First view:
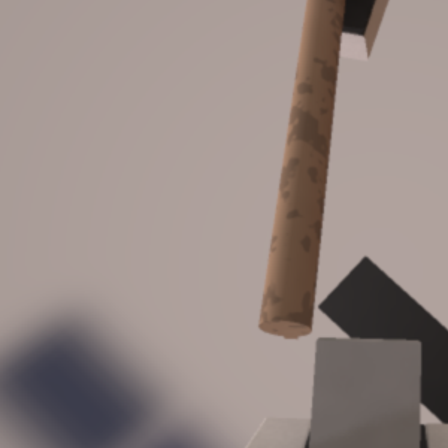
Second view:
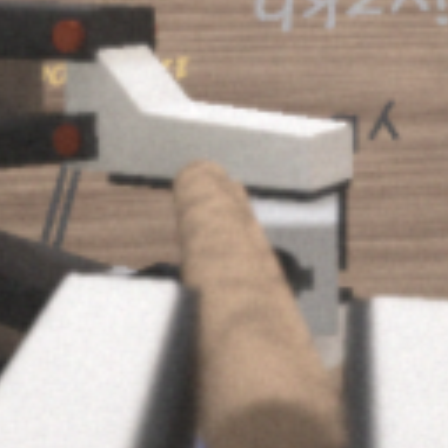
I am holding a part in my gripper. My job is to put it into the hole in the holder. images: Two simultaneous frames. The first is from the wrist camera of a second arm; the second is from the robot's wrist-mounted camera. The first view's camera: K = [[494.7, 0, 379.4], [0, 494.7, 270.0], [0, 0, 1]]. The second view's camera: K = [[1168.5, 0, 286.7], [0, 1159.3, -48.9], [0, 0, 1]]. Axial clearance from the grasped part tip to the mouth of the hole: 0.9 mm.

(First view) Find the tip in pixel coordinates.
(285, 329)
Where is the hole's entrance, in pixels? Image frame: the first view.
(370, 345)
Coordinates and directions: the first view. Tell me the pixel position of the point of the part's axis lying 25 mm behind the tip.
(304, 174)
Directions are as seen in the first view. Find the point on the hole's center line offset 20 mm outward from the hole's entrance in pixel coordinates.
(375, 219)
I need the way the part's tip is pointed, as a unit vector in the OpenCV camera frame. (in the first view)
[-0.04, 0.91, -0.42]
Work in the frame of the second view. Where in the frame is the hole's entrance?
(270, 279)
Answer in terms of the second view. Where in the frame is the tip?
(201, 188)
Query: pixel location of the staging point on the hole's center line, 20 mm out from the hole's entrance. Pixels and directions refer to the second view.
(260, 329)
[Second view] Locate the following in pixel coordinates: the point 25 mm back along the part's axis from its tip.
(213, 235)
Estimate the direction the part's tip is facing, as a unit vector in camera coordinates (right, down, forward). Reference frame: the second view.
[-0.12, 0.02, 0.99]
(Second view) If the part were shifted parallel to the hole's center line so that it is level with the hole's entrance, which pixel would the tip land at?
(202, 187)
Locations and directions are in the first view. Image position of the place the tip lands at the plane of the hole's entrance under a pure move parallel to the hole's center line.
(284, 335)
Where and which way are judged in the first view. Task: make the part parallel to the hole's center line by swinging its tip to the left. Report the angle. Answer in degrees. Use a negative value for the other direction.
-1.3
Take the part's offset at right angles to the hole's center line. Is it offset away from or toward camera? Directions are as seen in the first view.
Toward
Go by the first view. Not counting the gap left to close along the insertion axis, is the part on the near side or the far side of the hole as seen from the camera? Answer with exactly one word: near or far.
near
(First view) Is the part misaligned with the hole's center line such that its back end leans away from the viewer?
Yes
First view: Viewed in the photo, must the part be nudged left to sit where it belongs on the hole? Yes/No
No
